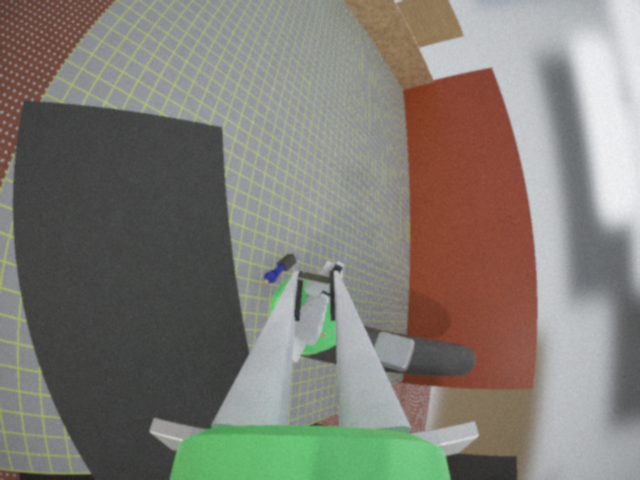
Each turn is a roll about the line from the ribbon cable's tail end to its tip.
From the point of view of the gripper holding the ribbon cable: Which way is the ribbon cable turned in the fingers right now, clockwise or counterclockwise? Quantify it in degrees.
clockwise, 12 deg

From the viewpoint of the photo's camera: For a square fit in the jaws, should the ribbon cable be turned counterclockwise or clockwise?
counterclockwise
